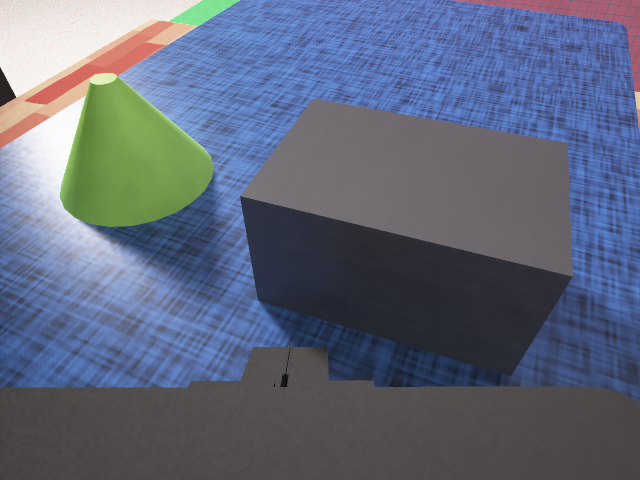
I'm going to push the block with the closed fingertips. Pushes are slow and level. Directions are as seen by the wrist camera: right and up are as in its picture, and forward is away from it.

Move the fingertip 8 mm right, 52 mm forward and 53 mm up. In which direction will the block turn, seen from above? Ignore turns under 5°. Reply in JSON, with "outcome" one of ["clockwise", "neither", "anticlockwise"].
{"outcome": "clockwise"}

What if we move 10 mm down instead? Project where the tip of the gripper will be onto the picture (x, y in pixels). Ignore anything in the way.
(291, 397)
